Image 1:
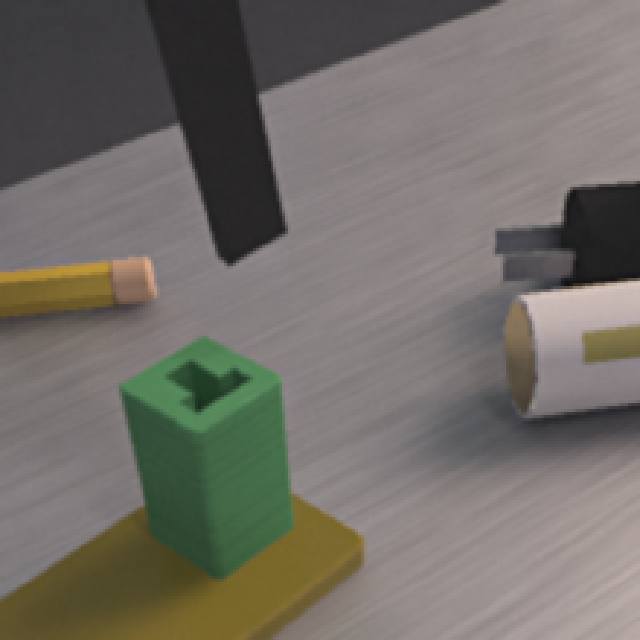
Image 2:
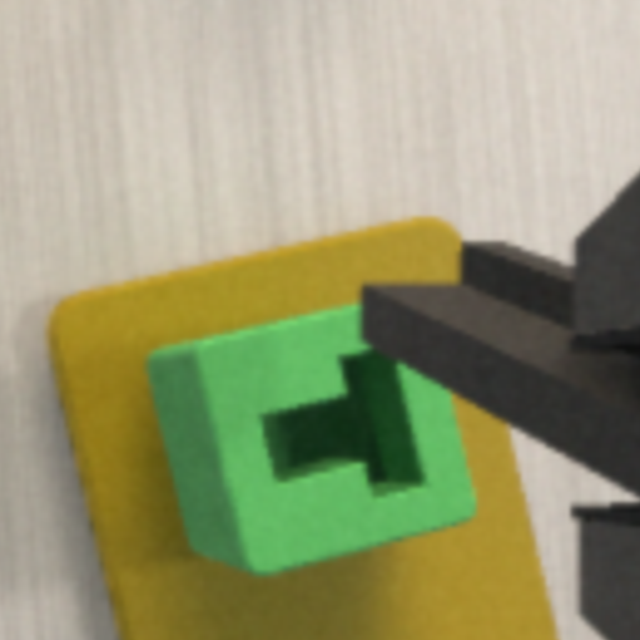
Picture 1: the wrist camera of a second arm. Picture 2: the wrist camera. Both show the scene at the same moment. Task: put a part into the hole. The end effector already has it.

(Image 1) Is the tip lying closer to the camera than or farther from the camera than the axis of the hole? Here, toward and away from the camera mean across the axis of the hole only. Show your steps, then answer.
Tip at (240, 236), hole at (199, 381)
Gap along the axis ≈ 24.4 mm
Pushed straight in, it lands at (254, 367)
Its miss has a component of 7.4 px farther from the camera
Scale that way ≈ 3.23 px/mm
Offset = 7.4 / 3.23 = 2.3 mm
So: Farther
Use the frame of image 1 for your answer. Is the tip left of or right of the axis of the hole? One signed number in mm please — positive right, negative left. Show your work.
Tip at (240, 236), hole at (199, 381)
Gap along the axis ≈ 24.4 mm
Pushed straight in, it lands at (254, 367)
Its miss has a component of 56.2 px right
Scale that way ≈ 5.57 px/mm
Offset = 56.2 / 5.57 = 10.1 mm
So: 10.1
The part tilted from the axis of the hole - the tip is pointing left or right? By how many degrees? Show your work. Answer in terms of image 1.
Tip at (240, 236)
30 mm back along its center line: (192, 49)
If it were straight, that would be at (218, 31)
The difference has a component of 28.5 px left
At about 7.1 px/mm, that's 28.5 / 7.1 = 4.0 mm
Its back end leans asin(4.0 / 30) = 8° that way, so its tip points right
So: 8° right
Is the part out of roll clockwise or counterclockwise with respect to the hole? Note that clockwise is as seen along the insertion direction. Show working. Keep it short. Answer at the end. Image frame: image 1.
Across its tip, its midline runs from (214, 251) to (266, 220)
Matched to the hole, that would run from (218, 254) to (262, 218)
So it's rolled about 13° clockwise
So: Clockwise
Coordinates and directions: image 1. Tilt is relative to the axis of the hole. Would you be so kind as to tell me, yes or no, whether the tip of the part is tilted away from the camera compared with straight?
Yes
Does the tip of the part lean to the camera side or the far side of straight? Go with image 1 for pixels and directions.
It leans to the far side, by 8°.
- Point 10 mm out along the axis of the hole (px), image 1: (192, 330)
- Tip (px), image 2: (428, 310)
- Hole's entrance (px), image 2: (339, 433)
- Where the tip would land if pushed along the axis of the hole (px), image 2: (363, 320)
